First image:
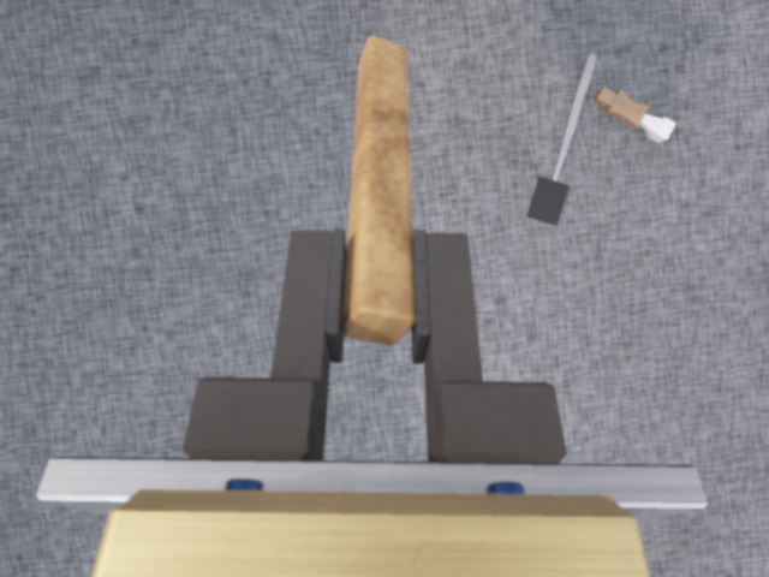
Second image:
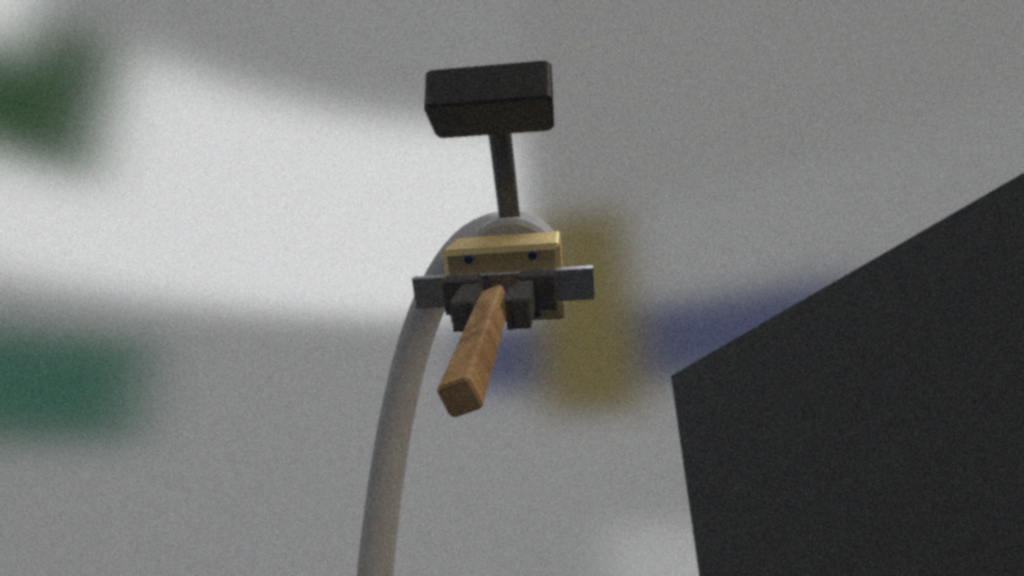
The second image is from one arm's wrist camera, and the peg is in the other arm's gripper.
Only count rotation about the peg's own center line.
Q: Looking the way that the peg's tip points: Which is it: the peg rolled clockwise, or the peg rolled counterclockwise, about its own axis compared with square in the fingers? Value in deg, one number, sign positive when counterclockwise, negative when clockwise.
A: -18.9
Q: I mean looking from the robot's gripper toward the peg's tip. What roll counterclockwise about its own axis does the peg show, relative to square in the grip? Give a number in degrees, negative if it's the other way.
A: -18.9
